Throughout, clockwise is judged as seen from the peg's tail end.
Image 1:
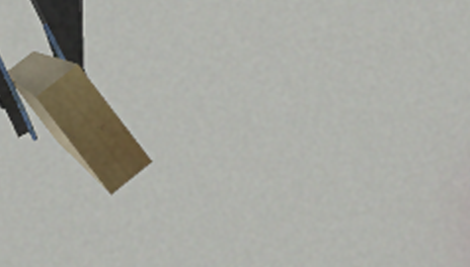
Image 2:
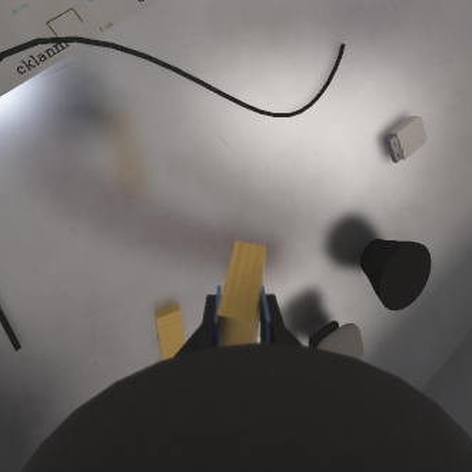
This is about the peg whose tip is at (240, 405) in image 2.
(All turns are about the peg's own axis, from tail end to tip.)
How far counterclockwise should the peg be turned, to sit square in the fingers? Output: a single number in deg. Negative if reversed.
13
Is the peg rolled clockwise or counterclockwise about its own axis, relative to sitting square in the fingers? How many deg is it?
Clockwise, 13°
